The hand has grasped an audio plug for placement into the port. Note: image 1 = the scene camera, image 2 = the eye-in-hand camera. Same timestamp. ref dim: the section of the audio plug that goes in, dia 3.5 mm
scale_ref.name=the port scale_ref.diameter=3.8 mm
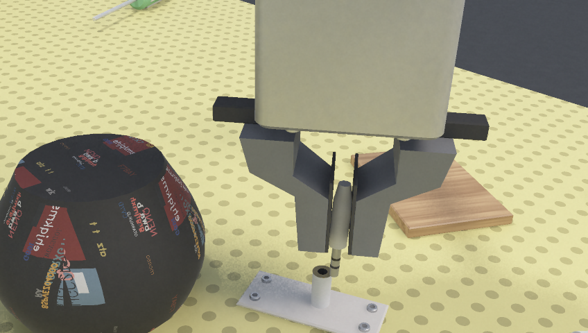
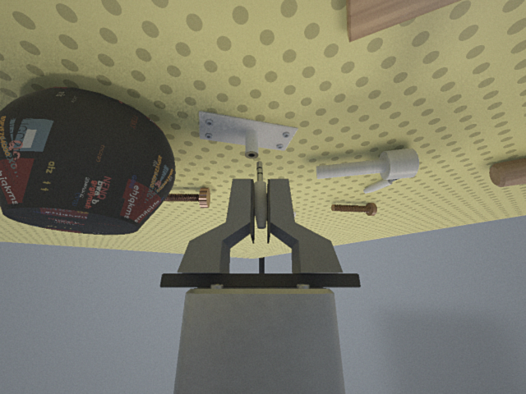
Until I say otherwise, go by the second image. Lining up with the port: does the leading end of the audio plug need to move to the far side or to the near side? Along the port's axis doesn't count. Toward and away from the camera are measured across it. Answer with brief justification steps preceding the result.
The second image: tip at (259, 162), port at (251, 155)
The first image: tip at (333, 275), port at (322, 271)
Let g be the gap along the axis, d the offset away from the second image's camera, and s the offset to the right in the second image
s ≈ 4.4 mm
In the second image it looks 3.9 mm out along the axis: 0.84 g + 0.55 d - 0.01 s = 3.9
In the first image it looks -1.0 mm out along the axis: 0.8 g - 0.61 d - 0.03 s = -1.0
Solving: g = 2.0 mm, d = 4.1 mm
Final answer: Near side
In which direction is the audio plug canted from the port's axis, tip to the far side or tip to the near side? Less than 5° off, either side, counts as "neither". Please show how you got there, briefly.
If it were straight, the audio plug would be seen about 59° from end-on
It's seen about 57° from end-on
Its rear end leans 59 - 57 = 2° to the near side, so its tip points to the far side
Final answer: neither
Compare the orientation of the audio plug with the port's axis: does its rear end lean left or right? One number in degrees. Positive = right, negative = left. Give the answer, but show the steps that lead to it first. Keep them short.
Tip at (259, 162)
30 mm back along its center line: (261, 210)
If it were straight, that would be at (259, 211)
The difference has a component of 1.3 px right
At about 1.9 px/mm, that's 1.3 / 1.9 = 0.7 mm
Its rear end leans asin(0.7 / 30) = 1° that way, so its tip points left
Final answer: +1
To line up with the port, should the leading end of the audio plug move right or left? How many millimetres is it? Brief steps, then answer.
Tip at (259, 162), port at (251, 155)
Gap along the axis ≈ 2.0 mm
Pushed straight in, it lands at (259, 159)
Its miss has a component of 7.7 px right
Scale that way ≈ 1.74 px/mm
Offset = 7.7 / 1.74 = 4.4 mm
Final answer: Left, 4.4 mm
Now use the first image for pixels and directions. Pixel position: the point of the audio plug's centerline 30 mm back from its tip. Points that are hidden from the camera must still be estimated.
(342, 206)
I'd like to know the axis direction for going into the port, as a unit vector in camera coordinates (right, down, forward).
[-0.05, 0.88, 0.48]
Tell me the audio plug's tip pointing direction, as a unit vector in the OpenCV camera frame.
[-0.07, 0.89, 0.46]
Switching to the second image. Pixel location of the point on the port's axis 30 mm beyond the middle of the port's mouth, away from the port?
(251, 204)
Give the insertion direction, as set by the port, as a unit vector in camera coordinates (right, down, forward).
[-0.01, -0.93, 0.38]
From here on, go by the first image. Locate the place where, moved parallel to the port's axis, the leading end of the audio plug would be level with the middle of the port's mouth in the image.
(333, 279)
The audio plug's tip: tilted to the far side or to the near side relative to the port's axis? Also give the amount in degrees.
Near side, 1°
